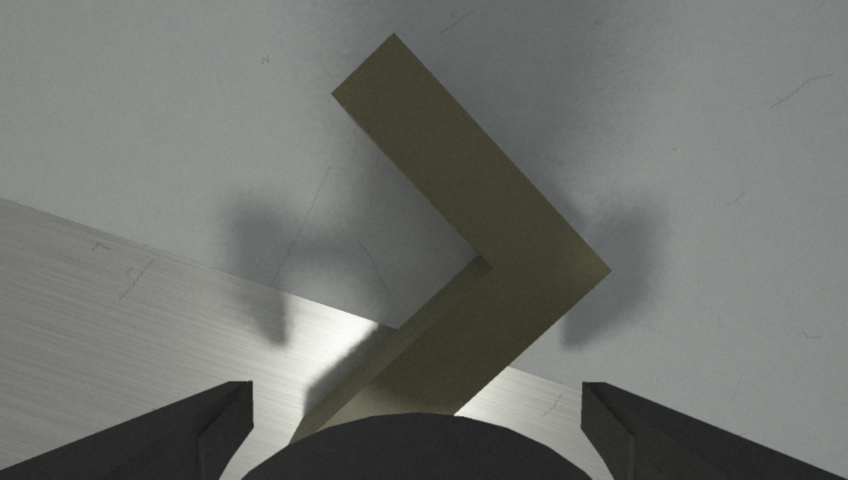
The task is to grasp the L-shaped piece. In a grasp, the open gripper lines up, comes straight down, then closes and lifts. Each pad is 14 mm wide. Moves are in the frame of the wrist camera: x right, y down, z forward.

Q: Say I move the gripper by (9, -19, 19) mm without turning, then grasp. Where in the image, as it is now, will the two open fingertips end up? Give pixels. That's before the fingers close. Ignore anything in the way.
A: (303, 323) and (589, 324)

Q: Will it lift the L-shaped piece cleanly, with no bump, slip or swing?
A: Yes

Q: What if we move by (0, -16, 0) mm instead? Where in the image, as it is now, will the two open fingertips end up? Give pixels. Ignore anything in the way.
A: (253, 346) and (581, 348)

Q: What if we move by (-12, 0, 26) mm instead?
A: (246, 377) and (521, 378)
